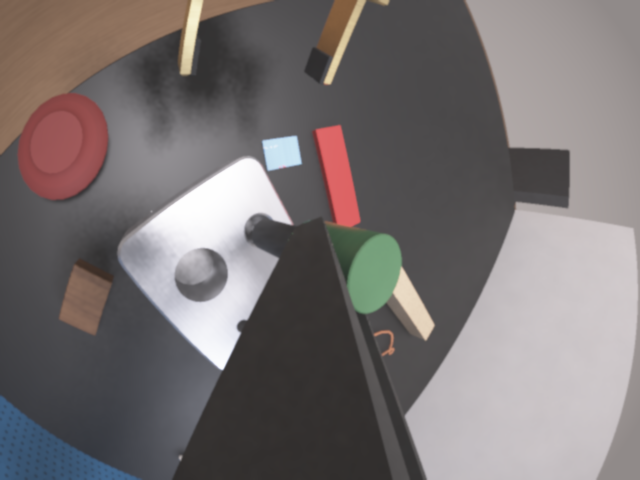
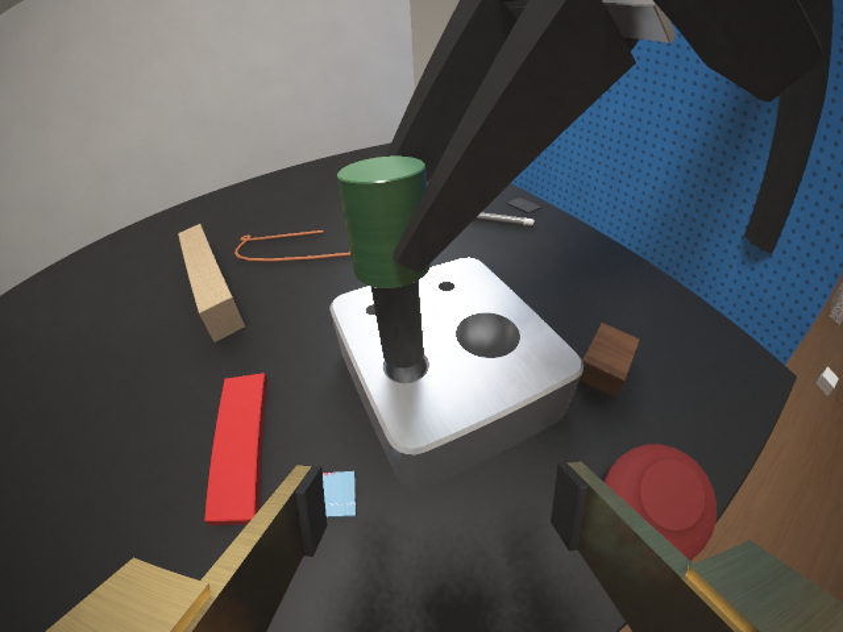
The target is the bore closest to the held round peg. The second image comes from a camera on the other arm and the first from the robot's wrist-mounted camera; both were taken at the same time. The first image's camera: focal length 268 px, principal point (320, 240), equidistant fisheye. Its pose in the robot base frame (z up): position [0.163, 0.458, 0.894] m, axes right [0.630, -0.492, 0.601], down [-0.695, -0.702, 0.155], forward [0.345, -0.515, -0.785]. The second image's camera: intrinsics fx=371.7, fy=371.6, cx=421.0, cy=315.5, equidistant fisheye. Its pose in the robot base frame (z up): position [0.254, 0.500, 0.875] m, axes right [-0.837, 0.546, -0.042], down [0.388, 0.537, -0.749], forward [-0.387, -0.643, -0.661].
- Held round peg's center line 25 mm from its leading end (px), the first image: (285, 241)
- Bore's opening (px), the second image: (406, 365)
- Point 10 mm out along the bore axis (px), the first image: (267, 232)

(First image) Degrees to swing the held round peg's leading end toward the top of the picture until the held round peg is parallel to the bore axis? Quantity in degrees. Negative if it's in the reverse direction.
-1

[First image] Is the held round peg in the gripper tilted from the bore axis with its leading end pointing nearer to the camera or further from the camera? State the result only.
Nearer

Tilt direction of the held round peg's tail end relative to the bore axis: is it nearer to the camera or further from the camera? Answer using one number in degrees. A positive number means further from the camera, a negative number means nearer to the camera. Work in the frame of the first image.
2
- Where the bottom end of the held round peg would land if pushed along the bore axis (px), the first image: (261, 232)
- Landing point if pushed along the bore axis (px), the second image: (404, 362)
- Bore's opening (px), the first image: (260, 230)
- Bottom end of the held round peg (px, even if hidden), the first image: (264, 233)

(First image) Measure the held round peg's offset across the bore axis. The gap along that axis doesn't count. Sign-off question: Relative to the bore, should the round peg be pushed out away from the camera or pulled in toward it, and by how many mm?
In toward the camera, 2 mm

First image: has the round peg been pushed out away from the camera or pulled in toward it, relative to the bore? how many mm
pushed out away from the camera, 2 mm
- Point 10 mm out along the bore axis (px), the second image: (404, 350)
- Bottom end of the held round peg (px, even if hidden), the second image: (403, 355)
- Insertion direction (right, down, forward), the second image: [0.04, 0.75, 0.66]
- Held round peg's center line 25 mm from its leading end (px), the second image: (398, 315)

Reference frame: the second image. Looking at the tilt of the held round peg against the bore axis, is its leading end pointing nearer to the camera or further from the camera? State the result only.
Nearer

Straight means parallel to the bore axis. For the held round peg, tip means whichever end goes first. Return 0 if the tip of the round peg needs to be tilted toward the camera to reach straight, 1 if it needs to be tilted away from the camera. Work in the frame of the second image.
1
